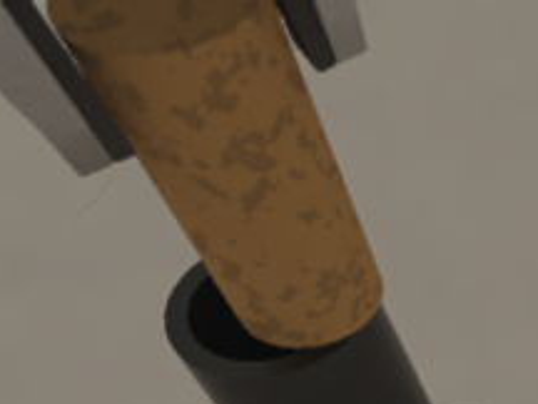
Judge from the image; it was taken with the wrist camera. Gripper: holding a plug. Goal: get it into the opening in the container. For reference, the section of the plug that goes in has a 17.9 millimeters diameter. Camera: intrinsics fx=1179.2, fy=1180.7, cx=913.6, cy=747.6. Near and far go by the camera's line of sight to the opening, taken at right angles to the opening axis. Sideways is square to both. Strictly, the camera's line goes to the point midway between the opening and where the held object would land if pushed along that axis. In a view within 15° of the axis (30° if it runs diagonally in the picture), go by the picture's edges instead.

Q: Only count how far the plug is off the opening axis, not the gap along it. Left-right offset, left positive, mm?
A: -4.7 mm
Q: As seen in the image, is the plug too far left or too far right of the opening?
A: Too far right
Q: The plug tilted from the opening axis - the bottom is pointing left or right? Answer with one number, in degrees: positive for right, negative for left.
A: -2.0
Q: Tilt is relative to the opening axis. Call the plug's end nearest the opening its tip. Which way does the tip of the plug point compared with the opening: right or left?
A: Left
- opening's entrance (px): (268, 302)
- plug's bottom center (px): (310, 295)
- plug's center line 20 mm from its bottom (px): (233, 143)
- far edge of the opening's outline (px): (240, 254)
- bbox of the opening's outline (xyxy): [186, 246, 348, 362]
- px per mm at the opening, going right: 8.8
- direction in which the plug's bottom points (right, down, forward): [-0.06, 0.45, 0.89]
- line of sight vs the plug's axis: 50.9 deg
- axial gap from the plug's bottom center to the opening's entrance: 0.4 mm
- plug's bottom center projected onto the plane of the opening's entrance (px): (312, 298)
